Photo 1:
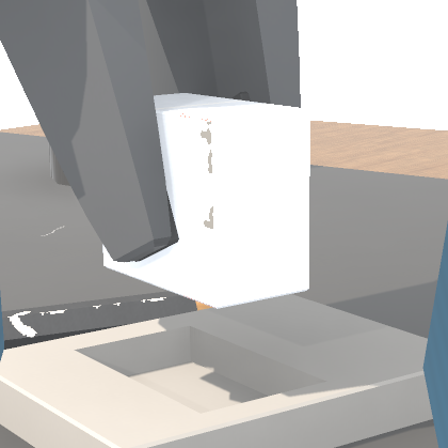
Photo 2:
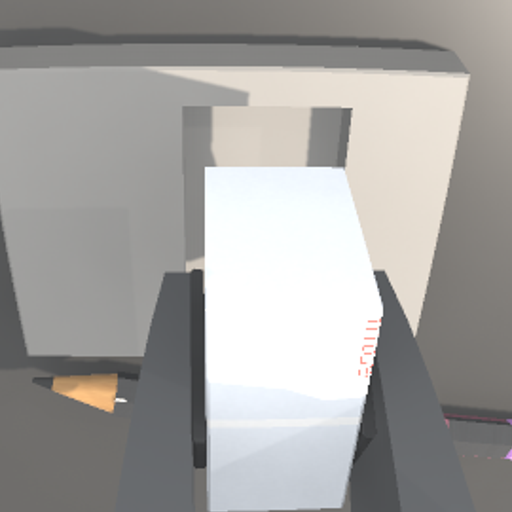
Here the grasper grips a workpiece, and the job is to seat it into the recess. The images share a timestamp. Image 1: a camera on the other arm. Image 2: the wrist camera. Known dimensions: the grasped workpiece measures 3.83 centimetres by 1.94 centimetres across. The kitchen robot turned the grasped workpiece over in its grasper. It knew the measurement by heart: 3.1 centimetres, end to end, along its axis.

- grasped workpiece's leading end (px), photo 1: [202, 278]
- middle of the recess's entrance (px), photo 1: [194, 364]
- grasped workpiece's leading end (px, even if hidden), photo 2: [267, 272]
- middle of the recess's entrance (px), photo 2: [261, 224]
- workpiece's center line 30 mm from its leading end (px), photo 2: [284, 422]
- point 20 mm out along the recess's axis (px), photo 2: [270, 300]
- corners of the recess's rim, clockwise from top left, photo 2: [182, 105], [352, 107], [326, 321], [186, 323]
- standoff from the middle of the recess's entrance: 17.1 mm
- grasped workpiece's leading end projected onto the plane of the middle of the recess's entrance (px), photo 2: [260, 210]
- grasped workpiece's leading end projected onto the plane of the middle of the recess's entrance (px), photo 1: [205, 368]
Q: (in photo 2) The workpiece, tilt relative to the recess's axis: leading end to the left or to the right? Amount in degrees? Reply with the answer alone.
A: right, 0.1°
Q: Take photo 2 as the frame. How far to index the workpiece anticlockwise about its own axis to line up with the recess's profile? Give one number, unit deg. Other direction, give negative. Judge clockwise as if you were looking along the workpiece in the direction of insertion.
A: 0.0
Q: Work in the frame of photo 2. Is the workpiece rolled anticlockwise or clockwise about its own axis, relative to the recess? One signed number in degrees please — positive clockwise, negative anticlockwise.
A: 0.0
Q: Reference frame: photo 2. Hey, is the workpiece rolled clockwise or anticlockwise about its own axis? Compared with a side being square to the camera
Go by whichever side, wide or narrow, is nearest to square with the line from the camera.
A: clockwise
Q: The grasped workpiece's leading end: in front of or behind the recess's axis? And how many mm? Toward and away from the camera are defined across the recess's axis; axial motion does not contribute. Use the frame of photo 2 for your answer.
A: in front, 3.1 mm
